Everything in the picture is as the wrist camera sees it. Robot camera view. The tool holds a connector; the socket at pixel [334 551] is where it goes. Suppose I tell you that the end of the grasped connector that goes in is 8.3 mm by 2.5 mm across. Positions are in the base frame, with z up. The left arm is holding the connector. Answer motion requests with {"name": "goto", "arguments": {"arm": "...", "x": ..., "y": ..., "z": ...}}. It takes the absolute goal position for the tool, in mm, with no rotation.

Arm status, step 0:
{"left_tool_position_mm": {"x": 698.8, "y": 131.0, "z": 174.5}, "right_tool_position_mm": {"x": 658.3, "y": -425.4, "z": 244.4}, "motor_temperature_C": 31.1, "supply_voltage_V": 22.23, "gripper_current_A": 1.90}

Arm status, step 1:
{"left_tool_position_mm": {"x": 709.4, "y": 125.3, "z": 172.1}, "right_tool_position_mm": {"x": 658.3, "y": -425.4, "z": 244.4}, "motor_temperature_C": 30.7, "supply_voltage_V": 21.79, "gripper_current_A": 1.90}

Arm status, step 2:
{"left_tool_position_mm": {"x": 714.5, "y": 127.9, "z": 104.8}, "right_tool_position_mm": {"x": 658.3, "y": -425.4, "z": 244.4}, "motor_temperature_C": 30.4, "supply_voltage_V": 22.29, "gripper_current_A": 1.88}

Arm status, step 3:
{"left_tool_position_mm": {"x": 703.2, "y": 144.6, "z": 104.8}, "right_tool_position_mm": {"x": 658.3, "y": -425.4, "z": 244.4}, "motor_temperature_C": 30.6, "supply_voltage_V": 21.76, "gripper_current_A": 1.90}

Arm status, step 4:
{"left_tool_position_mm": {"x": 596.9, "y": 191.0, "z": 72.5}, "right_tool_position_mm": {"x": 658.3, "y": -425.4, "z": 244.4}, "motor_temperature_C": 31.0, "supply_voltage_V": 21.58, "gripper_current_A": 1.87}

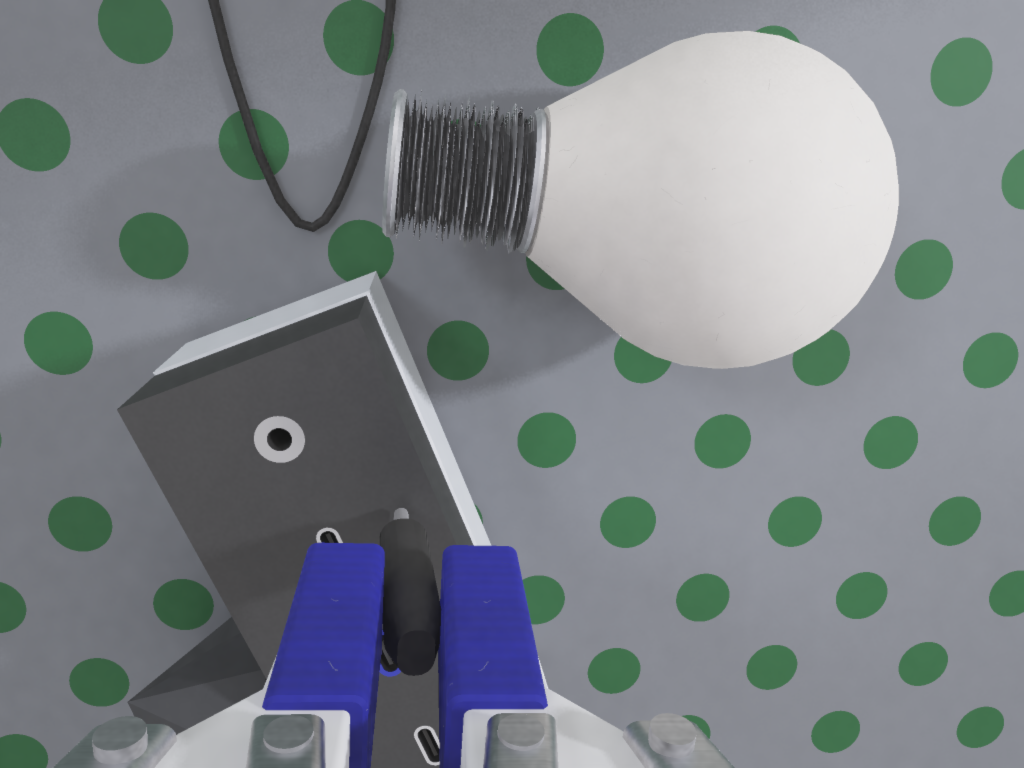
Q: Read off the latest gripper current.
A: 1.87 A
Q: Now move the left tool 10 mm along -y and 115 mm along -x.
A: {"name": "goto", "arguments": {"arm": "left", "x": 481.9, "y": 181.0, "z": 72.5}}
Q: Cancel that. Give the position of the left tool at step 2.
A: {"x": 714.5, "y": 127.9, "z": 104.8}
